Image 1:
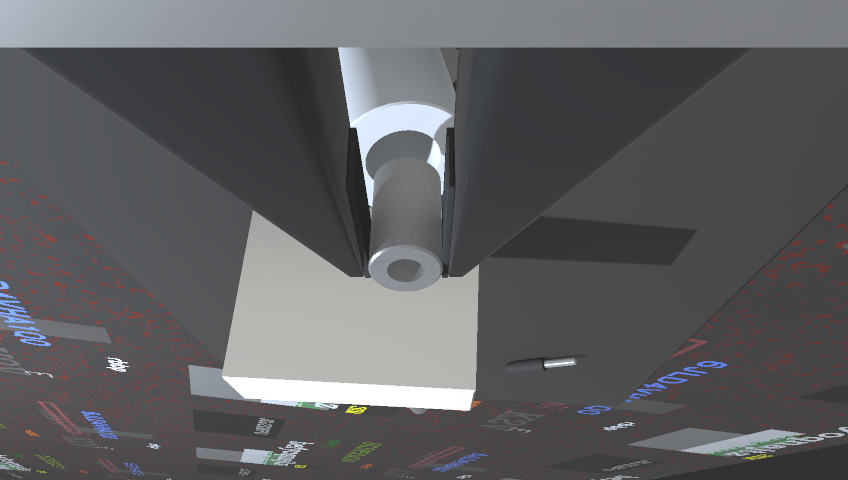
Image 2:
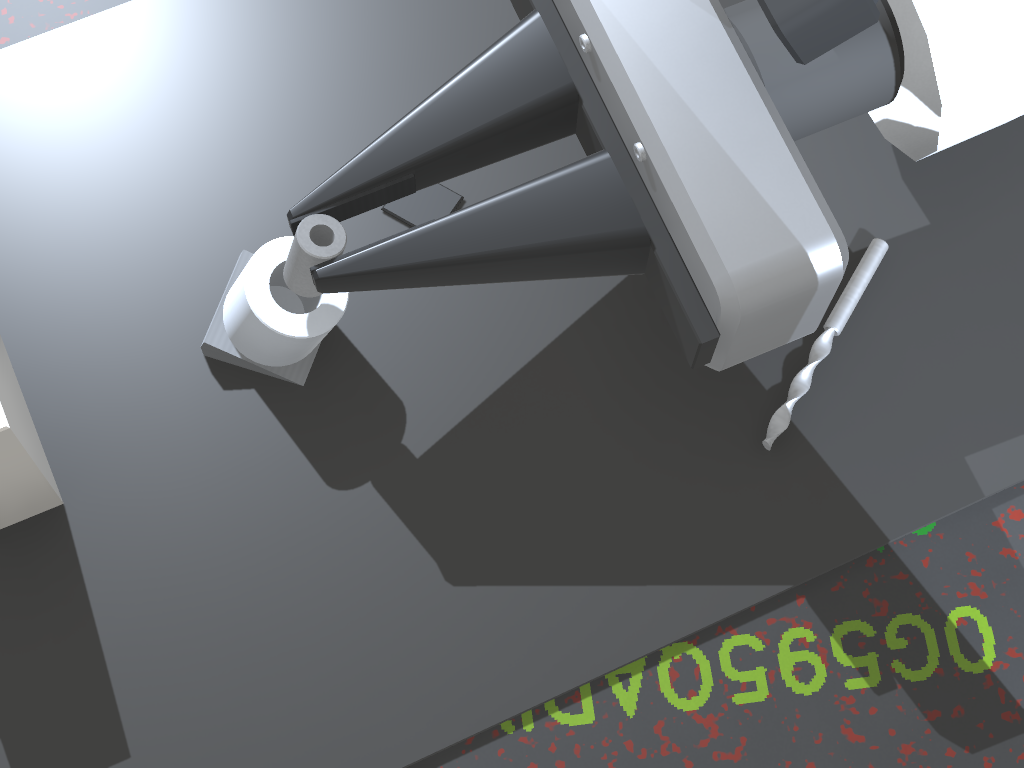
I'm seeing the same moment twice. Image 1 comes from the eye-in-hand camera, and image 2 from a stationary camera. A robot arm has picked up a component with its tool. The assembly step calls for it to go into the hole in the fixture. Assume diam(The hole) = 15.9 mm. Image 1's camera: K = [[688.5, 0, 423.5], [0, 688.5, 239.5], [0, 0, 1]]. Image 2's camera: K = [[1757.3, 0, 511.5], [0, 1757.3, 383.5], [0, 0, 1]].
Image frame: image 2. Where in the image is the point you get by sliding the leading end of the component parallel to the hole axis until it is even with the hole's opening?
(300, 284)
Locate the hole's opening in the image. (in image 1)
(403, 160)
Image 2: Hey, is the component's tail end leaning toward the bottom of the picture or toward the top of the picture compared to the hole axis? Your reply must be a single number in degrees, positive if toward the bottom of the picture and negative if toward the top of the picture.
-9.3
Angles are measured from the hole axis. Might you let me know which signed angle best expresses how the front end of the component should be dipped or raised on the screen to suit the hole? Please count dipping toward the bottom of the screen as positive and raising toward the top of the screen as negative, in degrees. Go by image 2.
-9.3°
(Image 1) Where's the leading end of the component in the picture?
(407, 182)
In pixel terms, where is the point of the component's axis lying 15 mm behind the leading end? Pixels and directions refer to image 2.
(317, 249)
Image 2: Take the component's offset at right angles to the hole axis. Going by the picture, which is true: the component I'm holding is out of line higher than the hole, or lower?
higher
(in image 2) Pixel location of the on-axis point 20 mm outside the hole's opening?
(315, 263)
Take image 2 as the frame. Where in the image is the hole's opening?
(297, 286)
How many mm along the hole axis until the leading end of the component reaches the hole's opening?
7.8 mm
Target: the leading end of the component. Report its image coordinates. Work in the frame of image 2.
(307, 275)
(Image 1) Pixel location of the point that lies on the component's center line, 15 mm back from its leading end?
(406, 239)
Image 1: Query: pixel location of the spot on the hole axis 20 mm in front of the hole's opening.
(420, 230)
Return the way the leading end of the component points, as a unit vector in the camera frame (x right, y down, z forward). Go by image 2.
[-0.27, 0.41, 0.87]
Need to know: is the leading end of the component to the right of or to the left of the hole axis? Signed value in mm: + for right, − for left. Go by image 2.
+0.8
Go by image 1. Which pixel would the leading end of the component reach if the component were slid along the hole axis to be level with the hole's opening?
(401, 156)
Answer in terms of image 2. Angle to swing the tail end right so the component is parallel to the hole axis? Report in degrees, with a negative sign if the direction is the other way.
+4.4
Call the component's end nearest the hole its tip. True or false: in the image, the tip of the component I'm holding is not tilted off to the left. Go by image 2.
True
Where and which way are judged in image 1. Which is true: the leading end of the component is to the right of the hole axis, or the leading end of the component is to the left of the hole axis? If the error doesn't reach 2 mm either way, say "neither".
neither
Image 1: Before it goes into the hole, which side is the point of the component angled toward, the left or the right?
It's angled toward the right.
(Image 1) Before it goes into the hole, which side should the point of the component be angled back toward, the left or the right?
It should be angled back toward the left.
